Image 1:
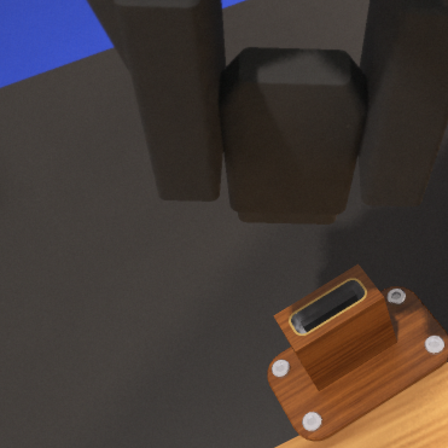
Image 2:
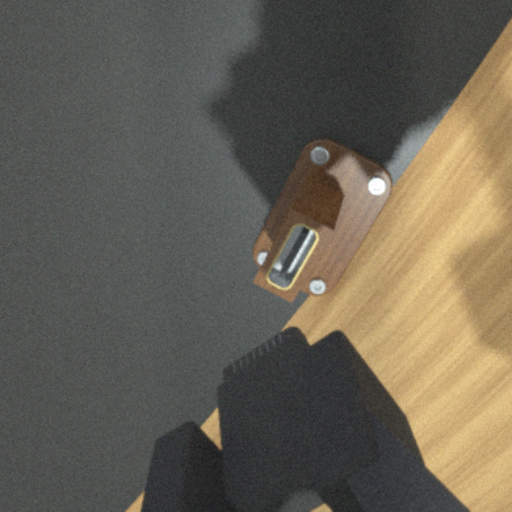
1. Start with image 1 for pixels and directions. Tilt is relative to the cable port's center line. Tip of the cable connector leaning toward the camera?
No
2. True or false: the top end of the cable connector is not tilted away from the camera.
True
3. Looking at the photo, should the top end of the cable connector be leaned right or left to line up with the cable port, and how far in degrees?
Left, 12°
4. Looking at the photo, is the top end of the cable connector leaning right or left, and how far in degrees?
Right, 12°
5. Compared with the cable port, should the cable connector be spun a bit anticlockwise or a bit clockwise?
anticlockwise
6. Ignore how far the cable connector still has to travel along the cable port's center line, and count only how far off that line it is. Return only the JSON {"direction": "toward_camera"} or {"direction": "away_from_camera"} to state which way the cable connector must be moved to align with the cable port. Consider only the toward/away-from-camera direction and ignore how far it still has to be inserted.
{"direction": "away_from_camera"}
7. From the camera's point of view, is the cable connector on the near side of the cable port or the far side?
The near side.
